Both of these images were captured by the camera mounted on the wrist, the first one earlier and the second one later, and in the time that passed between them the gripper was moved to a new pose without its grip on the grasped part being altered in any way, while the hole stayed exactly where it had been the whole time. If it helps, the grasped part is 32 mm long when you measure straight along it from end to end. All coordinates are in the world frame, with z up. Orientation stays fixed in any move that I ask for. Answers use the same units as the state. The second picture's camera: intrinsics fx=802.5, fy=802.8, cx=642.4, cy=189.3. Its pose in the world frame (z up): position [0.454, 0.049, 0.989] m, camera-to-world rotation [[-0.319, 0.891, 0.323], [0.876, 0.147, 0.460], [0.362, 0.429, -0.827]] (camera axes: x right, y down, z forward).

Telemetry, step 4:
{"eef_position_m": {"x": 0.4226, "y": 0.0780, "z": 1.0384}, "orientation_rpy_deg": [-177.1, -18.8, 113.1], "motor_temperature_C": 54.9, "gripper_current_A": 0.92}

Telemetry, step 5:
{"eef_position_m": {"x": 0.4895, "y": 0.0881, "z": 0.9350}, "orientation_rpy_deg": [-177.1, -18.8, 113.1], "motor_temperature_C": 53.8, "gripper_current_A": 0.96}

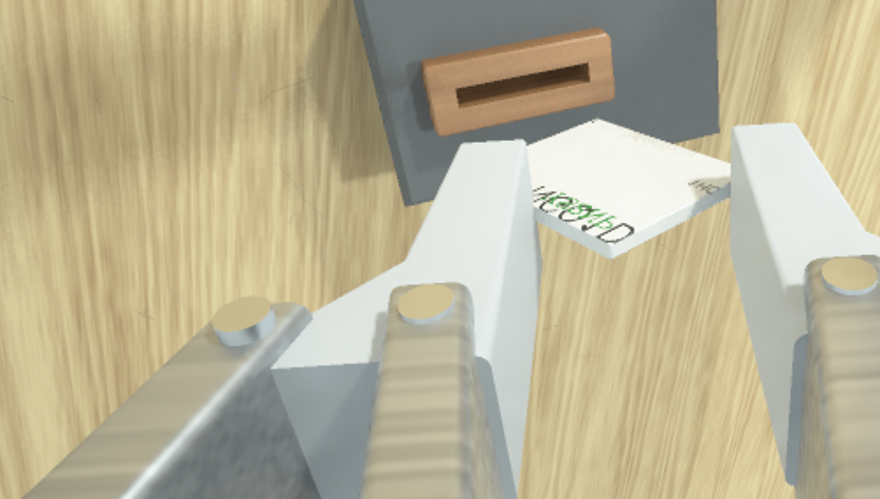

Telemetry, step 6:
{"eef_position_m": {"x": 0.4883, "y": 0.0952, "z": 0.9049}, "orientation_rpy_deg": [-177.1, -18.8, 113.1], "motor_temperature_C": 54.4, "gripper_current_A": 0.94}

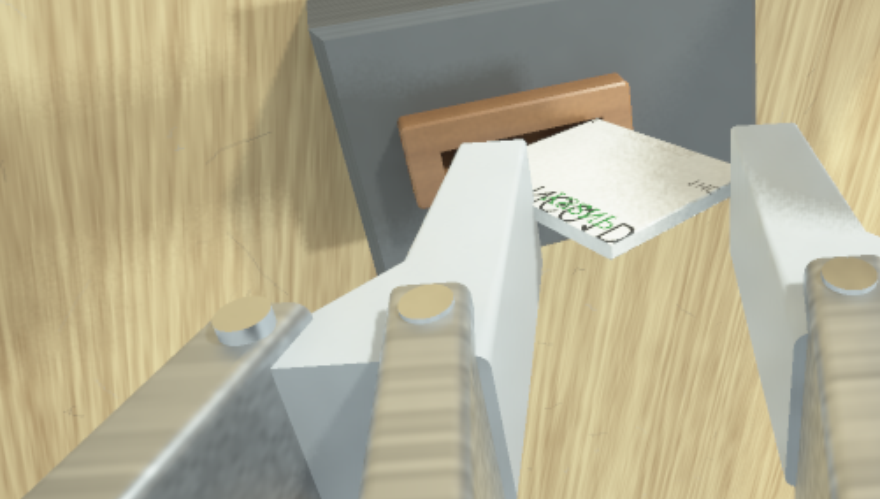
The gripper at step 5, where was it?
{"x": 0.4895, "y": 0.0881, "z": 0.9350}
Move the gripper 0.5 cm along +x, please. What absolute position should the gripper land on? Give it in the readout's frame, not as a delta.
{"x": 0.4933, "y": 0.0952, "z": 0.9049}
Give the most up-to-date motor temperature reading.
54.4 C
